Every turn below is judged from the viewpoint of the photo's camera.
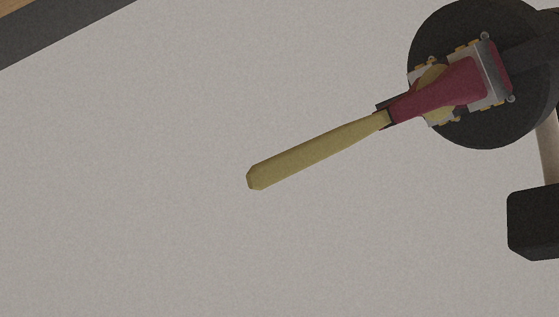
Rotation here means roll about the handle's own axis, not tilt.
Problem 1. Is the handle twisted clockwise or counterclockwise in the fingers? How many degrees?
clockwise, 14 degrees
